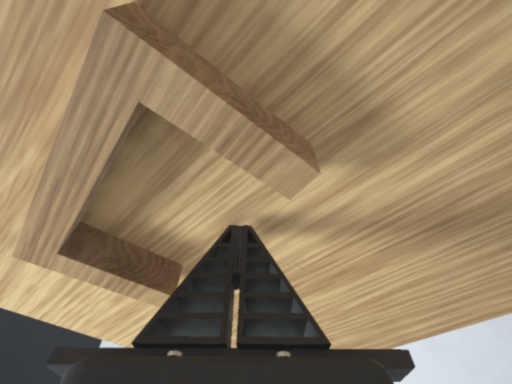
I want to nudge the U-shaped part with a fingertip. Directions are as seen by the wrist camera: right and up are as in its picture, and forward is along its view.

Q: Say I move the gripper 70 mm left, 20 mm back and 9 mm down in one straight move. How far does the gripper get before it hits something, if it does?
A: All the way

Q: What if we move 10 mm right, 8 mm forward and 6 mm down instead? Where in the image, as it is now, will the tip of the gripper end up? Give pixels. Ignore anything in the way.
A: (259, 242)

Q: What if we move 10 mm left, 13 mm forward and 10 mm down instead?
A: (224, 248)

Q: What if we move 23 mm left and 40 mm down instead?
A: (198, 309)

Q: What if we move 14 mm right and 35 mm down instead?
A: (266, 300)
